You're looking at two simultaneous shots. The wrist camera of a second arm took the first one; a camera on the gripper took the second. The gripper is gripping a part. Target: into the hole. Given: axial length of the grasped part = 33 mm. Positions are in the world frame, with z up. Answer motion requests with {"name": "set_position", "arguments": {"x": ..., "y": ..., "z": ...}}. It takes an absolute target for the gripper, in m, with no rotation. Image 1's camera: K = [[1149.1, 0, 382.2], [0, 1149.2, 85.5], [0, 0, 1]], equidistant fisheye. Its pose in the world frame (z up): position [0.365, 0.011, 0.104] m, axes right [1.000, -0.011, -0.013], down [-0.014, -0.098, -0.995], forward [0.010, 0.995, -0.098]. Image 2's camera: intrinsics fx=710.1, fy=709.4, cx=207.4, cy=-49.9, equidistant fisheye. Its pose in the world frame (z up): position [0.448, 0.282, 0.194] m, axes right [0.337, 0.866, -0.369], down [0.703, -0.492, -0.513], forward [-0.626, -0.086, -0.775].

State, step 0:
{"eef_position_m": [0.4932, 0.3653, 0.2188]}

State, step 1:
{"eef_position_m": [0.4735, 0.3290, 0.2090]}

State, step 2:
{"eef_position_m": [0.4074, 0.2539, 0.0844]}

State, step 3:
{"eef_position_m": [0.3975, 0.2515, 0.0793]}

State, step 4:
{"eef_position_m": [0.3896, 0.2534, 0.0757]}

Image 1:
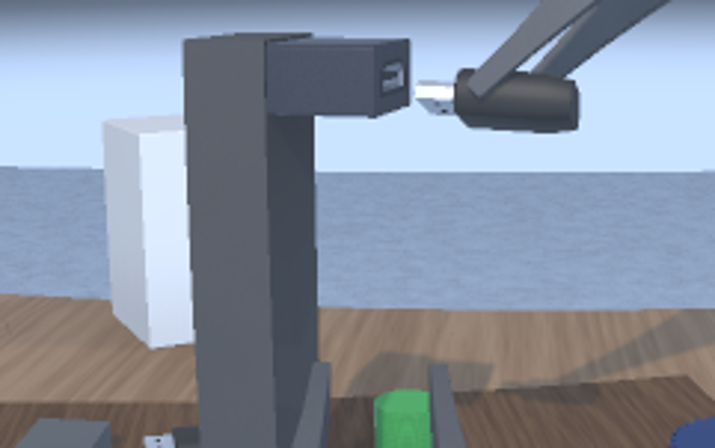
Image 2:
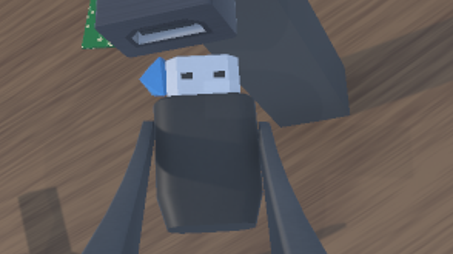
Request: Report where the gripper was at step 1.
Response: [0.4735, 0.3290, 0.2090]
